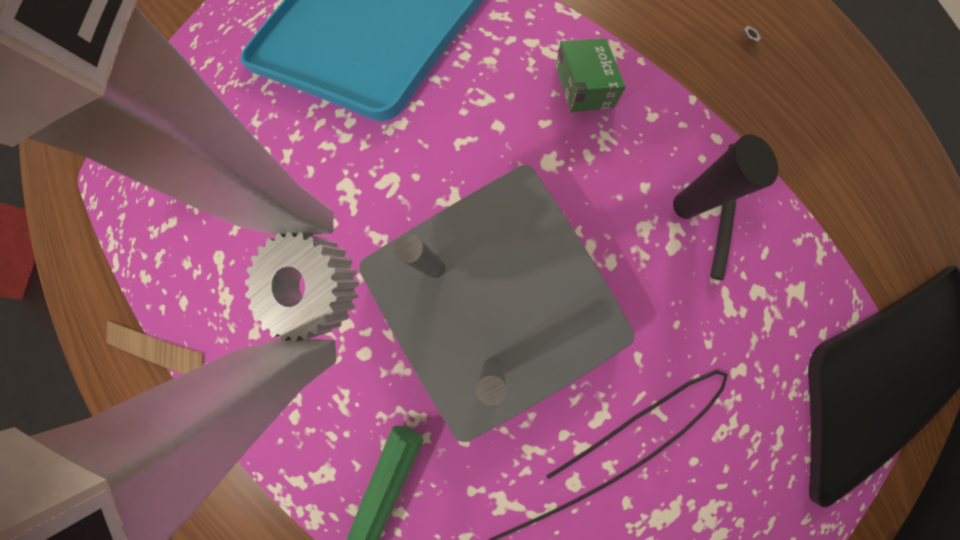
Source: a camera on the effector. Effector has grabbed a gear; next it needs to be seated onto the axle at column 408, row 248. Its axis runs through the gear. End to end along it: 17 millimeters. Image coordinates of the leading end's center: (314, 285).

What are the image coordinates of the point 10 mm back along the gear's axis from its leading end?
(299, 286)
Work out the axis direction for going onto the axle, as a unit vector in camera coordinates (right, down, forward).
[0.06, 0.11, 0.99]
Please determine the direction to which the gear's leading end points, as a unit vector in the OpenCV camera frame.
[0.06, 0.02, 1.00]
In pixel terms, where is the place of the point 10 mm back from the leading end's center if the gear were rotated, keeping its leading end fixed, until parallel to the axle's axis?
(299, 283)
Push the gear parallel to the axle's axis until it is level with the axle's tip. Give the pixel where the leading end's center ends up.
(316, 286)
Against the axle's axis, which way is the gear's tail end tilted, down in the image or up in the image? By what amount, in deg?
5 degrees down
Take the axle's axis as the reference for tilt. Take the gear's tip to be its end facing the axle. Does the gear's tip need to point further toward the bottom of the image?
Yes
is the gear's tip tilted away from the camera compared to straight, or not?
yes
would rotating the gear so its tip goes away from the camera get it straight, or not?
no
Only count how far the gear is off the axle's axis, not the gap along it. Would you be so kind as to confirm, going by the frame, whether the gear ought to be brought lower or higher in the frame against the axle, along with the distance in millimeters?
Higher, 20.7 mm
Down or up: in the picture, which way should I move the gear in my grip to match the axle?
up
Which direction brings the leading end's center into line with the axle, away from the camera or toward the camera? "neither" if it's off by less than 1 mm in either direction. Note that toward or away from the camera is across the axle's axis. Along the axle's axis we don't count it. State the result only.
Toward
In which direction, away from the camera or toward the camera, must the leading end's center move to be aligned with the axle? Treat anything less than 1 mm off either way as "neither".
Toward
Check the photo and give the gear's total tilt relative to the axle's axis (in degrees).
5
